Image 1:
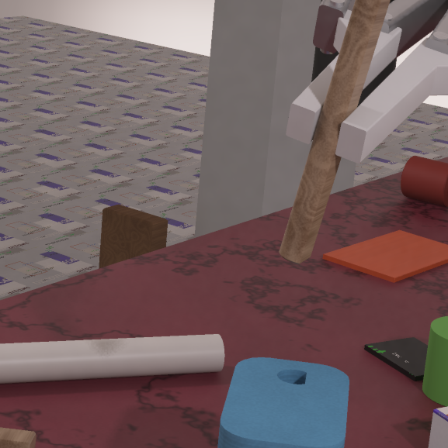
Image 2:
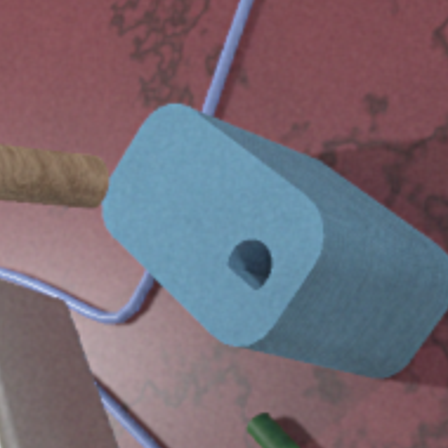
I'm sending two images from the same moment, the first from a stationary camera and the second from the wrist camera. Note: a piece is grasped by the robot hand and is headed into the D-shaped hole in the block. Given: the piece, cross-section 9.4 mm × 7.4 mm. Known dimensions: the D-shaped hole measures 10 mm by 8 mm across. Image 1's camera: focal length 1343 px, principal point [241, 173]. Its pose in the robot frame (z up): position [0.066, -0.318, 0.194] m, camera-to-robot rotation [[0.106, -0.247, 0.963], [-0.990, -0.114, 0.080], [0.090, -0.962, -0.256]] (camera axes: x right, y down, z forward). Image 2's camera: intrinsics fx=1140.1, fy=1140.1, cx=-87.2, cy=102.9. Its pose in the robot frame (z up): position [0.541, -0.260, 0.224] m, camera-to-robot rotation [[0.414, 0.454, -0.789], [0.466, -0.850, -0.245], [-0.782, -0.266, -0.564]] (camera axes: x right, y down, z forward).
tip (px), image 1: [295, 258]
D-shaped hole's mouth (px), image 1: [295, 376]
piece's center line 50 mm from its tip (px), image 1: [350, 80]
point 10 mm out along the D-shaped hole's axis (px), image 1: [298, 343]
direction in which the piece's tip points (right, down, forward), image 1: [-0.27, 0.92, 0.29]
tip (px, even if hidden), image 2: [93, 182]
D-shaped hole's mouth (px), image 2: [249, 265]
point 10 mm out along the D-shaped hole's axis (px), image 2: [215, 255]
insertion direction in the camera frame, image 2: [0.78, 0.27, 0.56]
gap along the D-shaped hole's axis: 37.3 mm
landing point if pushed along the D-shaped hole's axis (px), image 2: [227, 226]
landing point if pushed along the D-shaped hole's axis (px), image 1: [281, 388]

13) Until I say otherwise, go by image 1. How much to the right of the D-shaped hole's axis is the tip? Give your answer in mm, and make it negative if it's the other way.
-3.3

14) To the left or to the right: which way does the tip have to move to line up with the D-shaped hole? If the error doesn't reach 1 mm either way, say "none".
right

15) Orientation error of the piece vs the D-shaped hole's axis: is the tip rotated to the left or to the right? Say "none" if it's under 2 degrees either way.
left

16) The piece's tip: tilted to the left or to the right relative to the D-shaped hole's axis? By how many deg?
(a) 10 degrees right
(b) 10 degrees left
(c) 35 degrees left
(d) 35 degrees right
b

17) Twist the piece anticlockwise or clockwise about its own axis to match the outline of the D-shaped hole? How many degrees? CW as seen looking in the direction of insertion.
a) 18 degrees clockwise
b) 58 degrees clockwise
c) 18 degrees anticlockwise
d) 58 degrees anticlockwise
c

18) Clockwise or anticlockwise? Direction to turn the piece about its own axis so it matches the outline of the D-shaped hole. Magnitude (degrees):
anticlockwise, 18 degrees

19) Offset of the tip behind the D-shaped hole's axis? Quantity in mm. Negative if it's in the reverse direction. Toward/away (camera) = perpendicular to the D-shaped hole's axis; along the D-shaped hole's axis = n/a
-8.8

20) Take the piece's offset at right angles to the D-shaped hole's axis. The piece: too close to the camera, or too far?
Too close

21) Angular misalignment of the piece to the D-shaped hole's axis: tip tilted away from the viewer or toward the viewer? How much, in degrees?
away, 2 degrees

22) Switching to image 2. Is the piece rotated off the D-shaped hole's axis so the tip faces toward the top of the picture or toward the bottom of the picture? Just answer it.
up
